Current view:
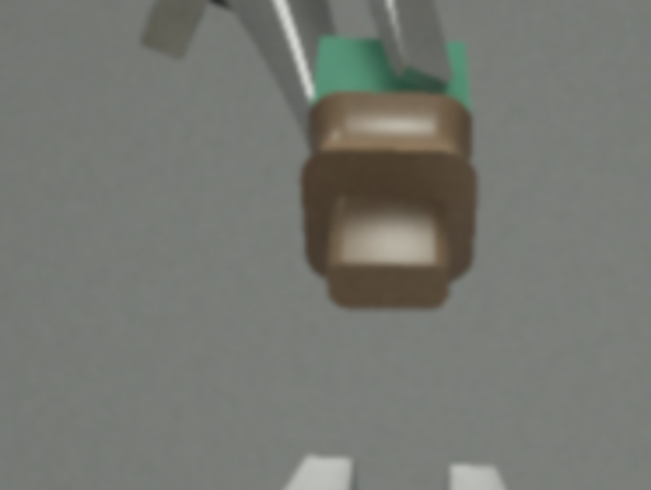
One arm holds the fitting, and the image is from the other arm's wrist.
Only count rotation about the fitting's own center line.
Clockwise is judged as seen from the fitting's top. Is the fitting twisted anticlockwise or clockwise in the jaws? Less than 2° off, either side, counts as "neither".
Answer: Clockwise

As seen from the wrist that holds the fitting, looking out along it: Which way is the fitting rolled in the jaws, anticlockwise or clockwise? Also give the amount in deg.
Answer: Clockwise, 28°
